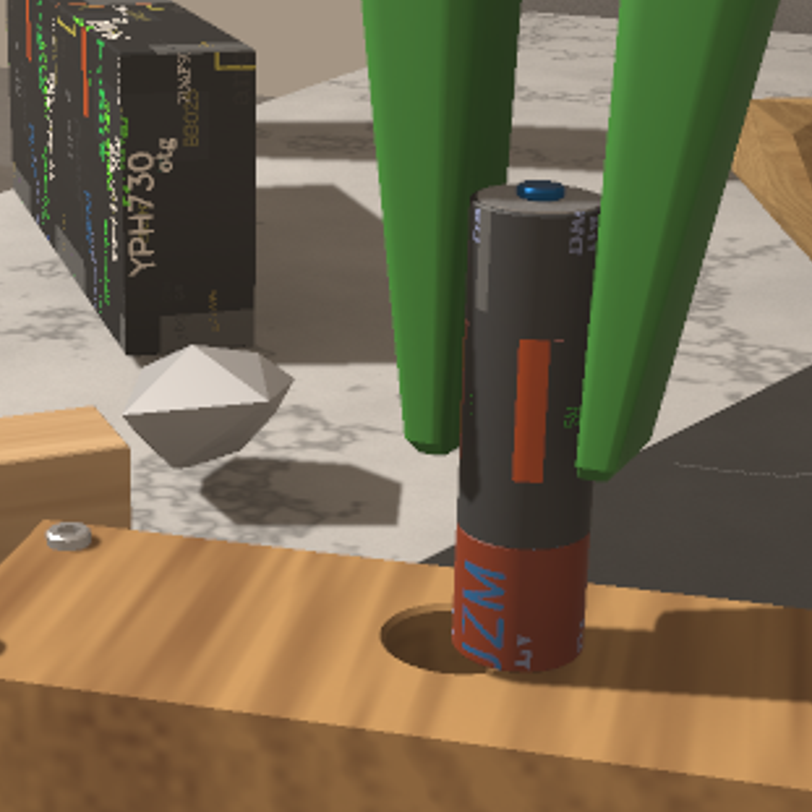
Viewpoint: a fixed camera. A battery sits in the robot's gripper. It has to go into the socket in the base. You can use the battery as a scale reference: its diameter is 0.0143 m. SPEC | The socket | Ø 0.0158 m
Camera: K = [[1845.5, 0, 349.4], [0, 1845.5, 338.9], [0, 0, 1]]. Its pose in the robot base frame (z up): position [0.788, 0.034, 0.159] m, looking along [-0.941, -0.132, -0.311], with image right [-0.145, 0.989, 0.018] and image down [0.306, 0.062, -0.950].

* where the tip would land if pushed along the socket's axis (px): x=516, y=652
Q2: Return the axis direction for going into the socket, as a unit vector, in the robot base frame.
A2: [0.00, 0.00, -1.00]
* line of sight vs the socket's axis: 63 degrees
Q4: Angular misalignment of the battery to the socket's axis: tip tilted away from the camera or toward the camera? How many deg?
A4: toward, 1 degree
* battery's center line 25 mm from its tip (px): x=528, y=429
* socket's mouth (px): x=456, y=637
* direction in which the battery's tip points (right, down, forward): [-0.02, 0.95, 0.30]
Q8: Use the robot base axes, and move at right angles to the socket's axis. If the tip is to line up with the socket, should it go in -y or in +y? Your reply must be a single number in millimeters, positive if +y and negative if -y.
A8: -7
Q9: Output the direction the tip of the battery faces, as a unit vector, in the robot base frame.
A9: [0.01, 0.00, -1.00]
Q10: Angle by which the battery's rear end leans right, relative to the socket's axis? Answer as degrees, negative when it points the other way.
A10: 0
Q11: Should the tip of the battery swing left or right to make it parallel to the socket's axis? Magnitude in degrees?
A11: 0 degrees
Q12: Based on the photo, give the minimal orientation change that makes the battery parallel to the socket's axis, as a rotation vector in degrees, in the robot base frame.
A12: [0, 1, 0]
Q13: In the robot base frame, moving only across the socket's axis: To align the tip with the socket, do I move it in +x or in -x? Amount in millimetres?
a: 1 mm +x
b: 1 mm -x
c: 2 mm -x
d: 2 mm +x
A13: c
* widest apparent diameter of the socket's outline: 142 px
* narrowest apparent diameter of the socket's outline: 66 px
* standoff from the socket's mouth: 1 mm
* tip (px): x=517, y=644
